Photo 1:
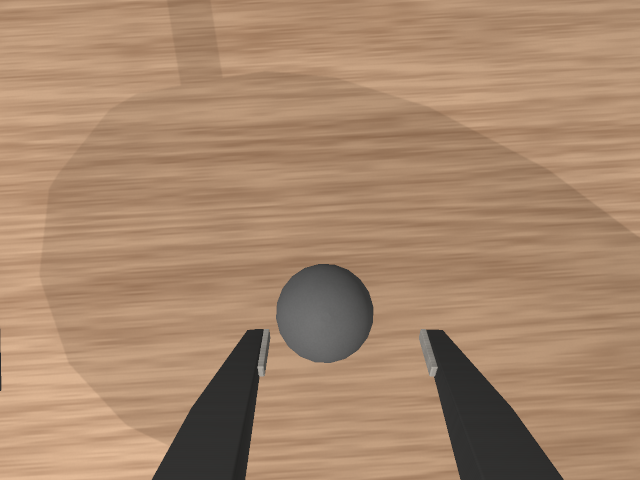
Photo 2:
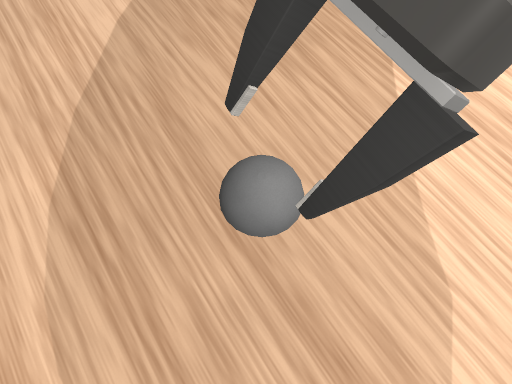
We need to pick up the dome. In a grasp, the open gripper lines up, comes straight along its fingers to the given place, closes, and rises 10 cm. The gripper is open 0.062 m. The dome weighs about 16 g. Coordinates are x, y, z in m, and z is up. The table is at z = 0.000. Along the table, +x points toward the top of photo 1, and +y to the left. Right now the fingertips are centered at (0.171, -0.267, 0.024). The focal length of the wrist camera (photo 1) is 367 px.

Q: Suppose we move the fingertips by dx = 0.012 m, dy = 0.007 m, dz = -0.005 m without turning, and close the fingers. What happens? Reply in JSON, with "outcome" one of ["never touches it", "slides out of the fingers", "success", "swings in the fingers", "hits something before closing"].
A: {"outcome": "slides out of the fingers"}

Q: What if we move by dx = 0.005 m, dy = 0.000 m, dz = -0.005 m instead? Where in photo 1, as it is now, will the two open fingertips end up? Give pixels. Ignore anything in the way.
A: (271, 320) and (416, 320)

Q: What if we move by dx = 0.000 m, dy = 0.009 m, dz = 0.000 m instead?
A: (249, 332) and (398, 333)

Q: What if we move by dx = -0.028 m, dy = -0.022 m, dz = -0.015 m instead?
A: (322, 390) and (460, 390)
